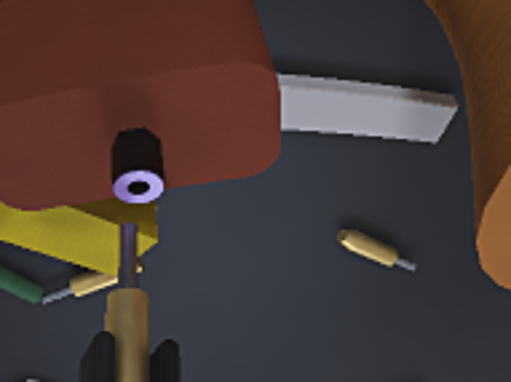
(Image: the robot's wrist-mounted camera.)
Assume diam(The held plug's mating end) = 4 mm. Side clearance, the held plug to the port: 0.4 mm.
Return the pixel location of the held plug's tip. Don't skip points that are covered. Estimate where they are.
[128, 225]

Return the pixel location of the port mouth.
[138, 187]

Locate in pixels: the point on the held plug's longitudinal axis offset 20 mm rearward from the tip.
[127, 307]

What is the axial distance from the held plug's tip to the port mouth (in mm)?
3.0 mm

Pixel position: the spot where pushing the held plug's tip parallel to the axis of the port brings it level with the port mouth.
[127, 214]

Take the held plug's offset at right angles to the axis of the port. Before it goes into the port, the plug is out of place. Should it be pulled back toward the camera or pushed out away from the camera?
Pulled back

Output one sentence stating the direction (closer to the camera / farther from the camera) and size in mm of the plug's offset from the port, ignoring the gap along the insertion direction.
The plug is 8.9 mm farther from the camera.

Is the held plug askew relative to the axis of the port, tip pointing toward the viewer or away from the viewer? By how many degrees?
toward, 0.7 degrees

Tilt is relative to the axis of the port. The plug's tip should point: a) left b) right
a

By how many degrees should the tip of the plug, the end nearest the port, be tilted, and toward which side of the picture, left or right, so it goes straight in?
3.0° to the left
